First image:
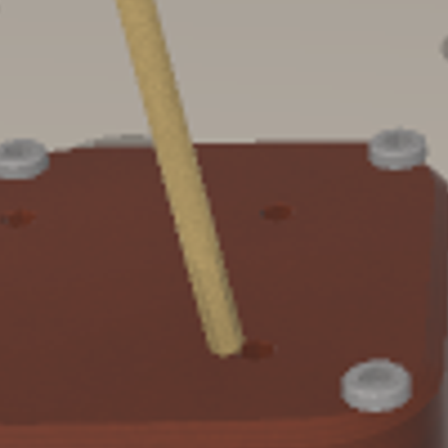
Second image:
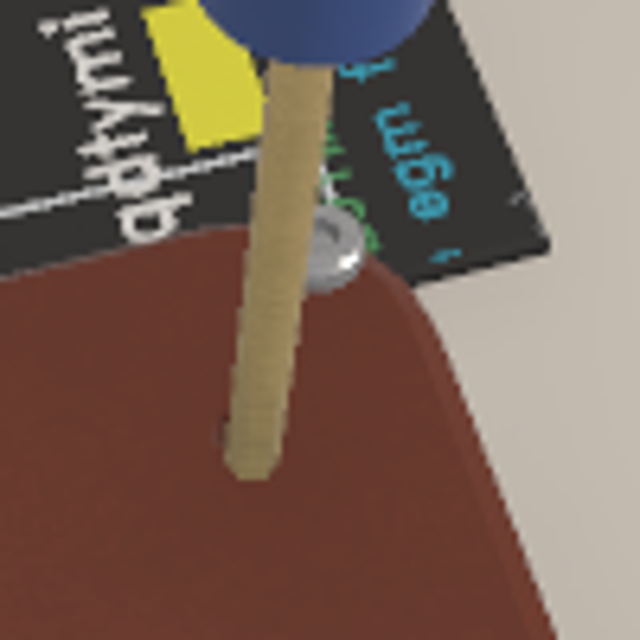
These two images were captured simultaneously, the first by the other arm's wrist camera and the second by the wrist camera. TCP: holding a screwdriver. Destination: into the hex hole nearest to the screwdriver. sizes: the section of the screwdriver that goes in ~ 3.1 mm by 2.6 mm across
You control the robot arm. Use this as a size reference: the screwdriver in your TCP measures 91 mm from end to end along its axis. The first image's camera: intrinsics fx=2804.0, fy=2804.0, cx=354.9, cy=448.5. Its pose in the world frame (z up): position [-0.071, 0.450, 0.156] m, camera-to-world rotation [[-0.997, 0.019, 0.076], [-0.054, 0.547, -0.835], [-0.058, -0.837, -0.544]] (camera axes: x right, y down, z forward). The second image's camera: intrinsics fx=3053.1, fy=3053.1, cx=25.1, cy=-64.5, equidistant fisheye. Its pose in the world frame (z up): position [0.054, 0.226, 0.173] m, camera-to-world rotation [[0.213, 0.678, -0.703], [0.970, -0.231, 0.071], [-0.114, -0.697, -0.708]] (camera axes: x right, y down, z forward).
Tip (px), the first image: (227, 347)
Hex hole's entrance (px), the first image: (255, 349)
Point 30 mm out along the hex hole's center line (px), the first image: (227, 31)
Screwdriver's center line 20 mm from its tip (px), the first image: (175, 153)
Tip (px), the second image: (251, 461)
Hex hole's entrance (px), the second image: (240, 430)
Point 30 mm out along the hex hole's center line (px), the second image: (203, 78)
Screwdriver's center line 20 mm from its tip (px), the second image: (276, 269)
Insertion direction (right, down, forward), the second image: [0.11, 0.70, 0.71]
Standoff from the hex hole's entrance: 0.3 mm
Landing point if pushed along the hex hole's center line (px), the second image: (252, 464)
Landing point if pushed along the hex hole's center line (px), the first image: (227, 350)
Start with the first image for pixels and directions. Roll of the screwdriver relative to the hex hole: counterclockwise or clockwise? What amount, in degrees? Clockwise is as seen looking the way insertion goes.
Can't tell exactly from this view: somewhere between 21 deg clockwise and 9 deg counterclockwise. A closer look or another angle would help.
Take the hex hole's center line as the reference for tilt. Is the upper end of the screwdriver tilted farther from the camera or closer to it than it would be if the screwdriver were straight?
closer
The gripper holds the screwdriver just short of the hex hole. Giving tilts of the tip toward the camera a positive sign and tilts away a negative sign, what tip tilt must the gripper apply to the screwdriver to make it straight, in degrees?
+4°
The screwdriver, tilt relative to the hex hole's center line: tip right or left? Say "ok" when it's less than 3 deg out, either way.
Right
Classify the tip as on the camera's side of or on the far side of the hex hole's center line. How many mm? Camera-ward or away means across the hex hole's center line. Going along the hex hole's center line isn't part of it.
Far side, 0.3 mm
